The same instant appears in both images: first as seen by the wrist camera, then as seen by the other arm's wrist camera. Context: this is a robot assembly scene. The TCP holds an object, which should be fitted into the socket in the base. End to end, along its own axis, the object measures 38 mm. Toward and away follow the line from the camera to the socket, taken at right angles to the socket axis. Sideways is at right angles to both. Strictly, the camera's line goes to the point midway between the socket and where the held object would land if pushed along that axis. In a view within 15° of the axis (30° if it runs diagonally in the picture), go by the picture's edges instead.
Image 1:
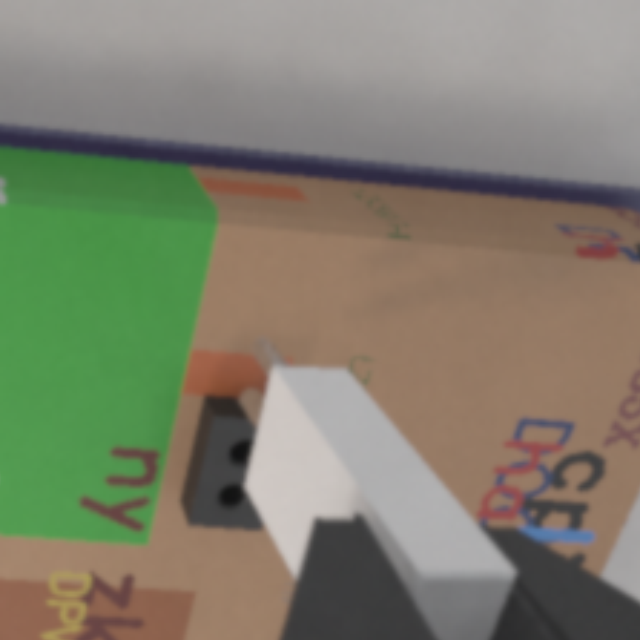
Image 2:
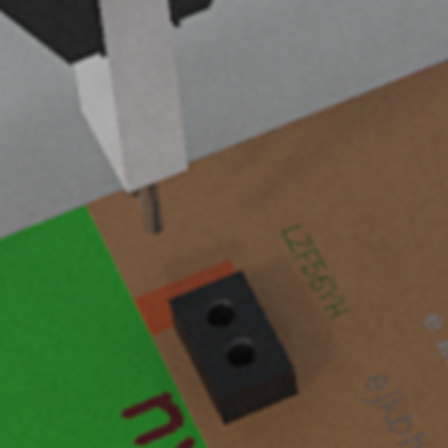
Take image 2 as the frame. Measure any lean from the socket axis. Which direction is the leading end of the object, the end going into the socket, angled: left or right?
left
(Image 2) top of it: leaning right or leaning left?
right
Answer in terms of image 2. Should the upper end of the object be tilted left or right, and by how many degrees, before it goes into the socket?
Left, 3 degrees
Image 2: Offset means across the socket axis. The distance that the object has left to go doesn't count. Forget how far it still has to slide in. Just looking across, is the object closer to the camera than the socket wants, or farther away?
farther away
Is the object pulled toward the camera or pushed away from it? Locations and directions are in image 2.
pushed
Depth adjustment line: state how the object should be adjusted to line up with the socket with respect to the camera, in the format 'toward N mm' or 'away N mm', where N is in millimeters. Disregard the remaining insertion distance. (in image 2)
toward 13 mm
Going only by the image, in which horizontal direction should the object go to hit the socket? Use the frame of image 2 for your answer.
Rightward
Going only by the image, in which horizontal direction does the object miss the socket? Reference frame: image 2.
Leftward
